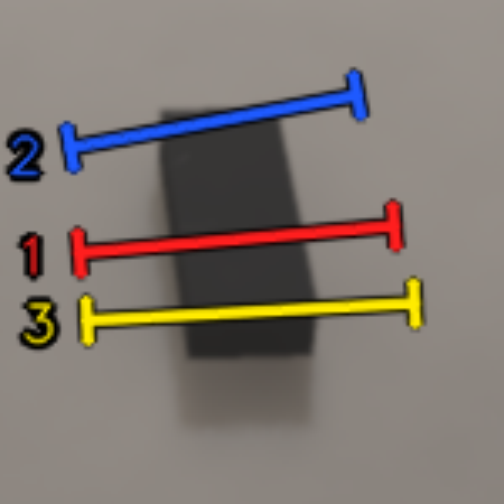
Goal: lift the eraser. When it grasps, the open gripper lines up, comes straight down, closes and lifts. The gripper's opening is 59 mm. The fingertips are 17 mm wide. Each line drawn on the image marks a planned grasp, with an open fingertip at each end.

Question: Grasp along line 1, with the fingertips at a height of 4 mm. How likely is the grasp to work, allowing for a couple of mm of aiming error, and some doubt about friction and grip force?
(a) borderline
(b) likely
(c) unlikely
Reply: b
